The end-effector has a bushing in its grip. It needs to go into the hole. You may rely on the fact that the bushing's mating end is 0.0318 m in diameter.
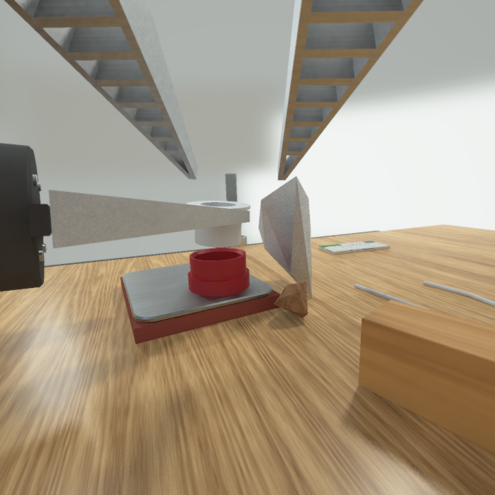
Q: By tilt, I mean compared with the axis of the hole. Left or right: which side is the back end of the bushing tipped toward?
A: Right
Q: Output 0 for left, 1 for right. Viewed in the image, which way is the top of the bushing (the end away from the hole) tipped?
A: 1
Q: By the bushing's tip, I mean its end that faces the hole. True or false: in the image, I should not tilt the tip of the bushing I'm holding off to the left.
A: True
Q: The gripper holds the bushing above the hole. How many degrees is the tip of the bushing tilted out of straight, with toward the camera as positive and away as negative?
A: -3.2°
